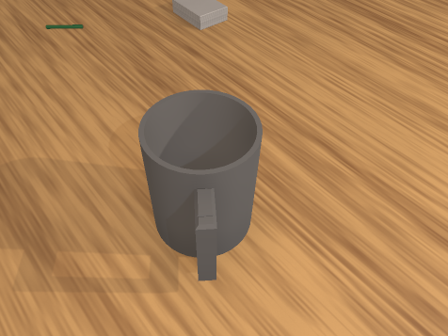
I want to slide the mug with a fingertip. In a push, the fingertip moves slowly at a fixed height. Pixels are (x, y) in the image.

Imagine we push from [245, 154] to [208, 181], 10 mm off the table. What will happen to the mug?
It slides, and turns counterclockwise by about 10° (seen from above).
